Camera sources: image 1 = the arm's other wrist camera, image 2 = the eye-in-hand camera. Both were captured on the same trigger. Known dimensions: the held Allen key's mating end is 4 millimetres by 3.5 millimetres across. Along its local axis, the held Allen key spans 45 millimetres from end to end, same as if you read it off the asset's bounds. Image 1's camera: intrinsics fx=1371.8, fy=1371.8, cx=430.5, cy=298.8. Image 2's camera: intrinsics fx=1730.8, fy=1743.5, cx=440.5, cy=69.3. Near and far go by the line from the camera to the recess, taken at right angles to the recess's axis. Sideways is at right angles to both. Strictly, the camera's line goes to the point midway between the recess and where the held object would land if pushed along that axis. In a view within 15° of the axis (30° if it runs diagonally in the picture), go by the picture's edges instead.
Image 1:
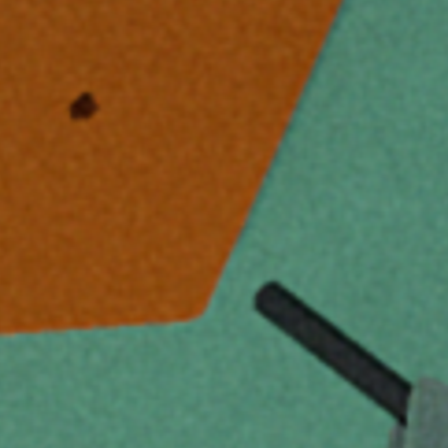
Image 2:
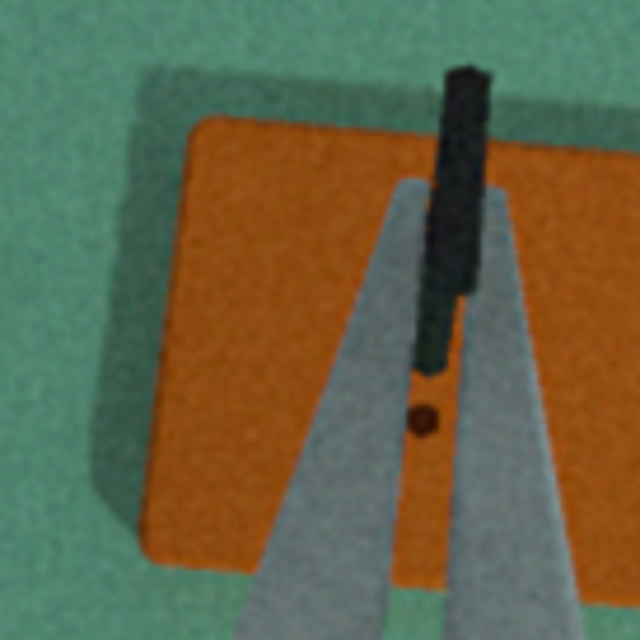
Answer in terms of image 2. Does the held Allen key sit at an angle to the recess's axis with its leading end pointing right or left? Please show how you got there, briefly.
Leading end at x=428, y=361
30 mm back along its center line: x=452, y=194
If it were straight, that would be at x=434, y=321
The difference has a component of 19.0 px right
At about 12.76 px/mm, that's 19.0 / 12.76 = 1.5 mm
Its back end leans asin(1.5 / 30) = 3° that way, so its leading end points left
Final answer: left
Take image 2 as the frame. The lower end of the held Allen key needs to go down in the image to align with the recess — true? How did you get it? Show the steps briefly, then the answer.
Leading end at x=428, y=361, recess at x=421, y=420
Gap along the axis ≈ 36.8 mm
Pushed straight in, it lands at x=424, y=394
Its miss has a component of 26.1 px up in the image
Scale that way ≈ 8.97 px/mm
Offset = 26.1 / 8.97 = 2.9 mm
Final answer: yes
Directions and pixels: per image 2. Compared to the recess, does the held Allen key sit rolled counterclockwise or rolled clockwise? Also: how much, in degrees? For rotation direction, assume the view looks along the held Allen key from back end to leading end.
Can't tell exactly from this view: somewhere between 16 deg clockwise and 14 deg counterclockwise. I'd look again from closer, or from another side.
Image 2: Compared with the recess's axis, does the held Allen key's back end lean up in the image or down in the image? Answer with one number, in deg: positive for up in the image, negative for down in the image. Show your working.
Leading end at x=428, y=361
30 mm back along its center line: x=452, y=194
If it were straight, that would be at x=434, y=321
The difference has a component of 130.6 px up in the image
At about 12.77 px/mm, that's 130.6 / 12.77 = 10.2 mm
Its back end leans asin(10.2 / 30) = 20° that way, so its leading end points down in the image
Final answer: 20
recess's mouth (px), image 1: x=84, y=107
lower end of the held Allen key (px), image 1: x=262, y=292
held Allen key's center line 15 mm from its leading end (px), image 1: x=369, y=374
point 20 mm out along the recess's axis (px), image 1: x=164, y=202
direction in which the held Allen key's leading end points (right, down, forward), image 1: [-0.78, -0.58, 0.24]
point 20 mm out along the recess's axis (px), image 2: x=424, y=406
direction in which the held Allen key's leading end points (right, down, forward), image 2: [-0.07, 0.58, 0.82]
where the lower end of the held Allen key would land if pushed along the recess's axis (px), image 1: x=105, y=108
